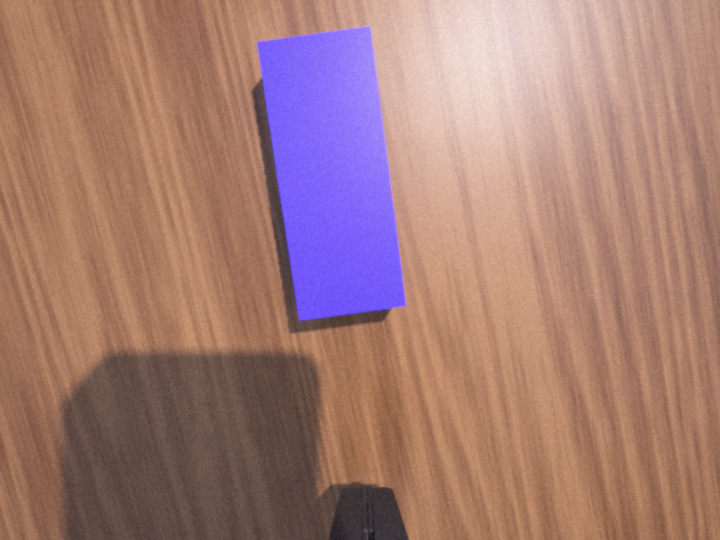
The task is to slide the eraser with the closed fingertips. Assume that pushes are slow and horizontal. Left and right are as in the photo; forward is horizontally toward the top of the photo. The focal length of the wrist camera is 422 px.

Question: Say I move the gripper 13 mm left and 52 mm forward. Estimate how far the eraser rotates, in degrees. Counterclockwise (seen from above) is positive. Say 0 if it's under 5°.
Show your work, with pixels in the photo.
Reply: The push goes from [366, 497] to [305, 271].
In the photo, it goes mostly up.
The center of mass is at [335, 181].
The push's line passes left of the center of mass.
Pushing up, left of the center of mass, turns it clockwise.
Answer: -9
